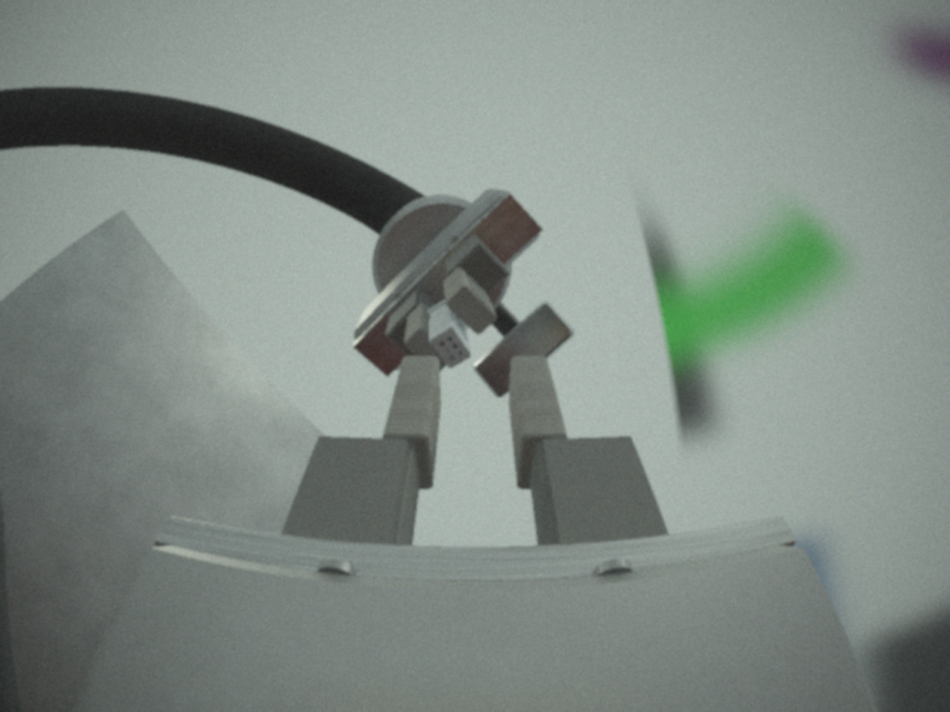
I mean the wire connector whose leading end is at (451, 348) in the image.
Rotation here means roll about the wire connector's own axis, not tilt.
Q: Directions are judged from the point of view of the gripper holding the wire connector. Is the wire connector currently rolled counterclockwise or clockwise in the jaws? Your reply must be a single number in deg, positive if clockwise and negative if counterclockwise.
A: -12

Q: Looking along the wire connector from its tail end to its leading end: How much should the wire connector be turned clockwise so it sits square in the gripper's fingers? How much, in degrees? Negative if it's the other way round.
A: +12

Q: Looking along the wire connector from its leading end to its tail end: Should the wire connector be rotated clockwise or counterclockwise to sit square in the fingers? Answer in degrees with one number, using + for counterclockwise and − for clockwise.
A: +12
